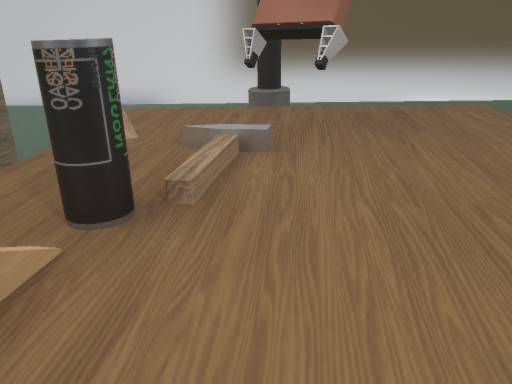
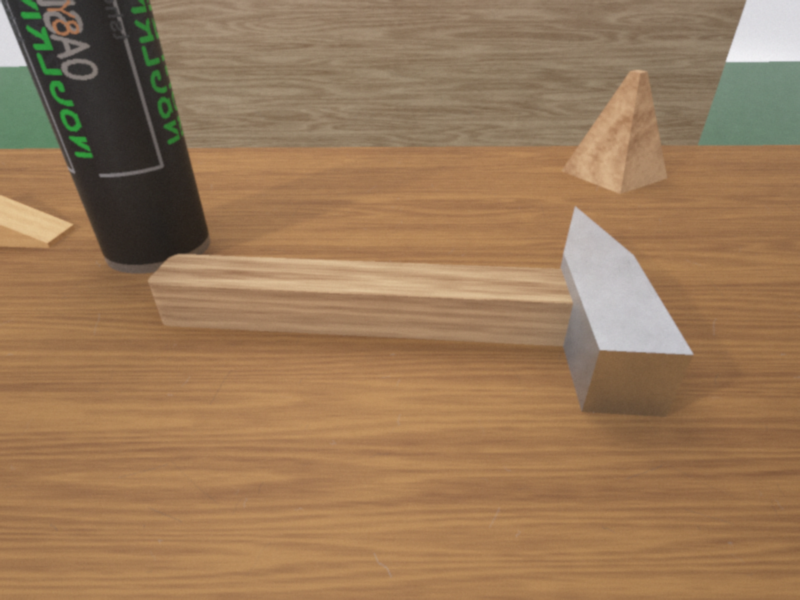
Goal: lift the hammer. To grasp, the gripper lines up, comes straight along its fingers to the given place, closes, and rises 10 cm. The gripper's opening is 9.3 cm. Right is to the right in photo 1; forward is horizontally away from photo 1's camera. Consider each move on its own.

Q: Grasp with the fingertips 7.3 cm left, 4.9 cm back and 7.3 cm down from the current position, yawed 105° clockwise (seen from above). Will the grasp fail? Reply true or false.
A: true

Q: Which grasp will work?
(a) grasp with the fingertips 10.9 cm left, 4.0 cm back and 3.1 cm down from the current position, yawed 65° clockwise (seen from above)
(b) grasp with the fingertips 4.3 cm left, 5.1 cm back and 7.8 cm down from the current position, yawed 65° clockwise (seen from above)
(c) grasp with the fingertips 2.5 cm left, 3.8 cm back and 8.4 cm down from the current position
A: (b)

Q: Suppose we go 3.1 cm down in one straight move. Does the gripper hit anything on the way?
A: No
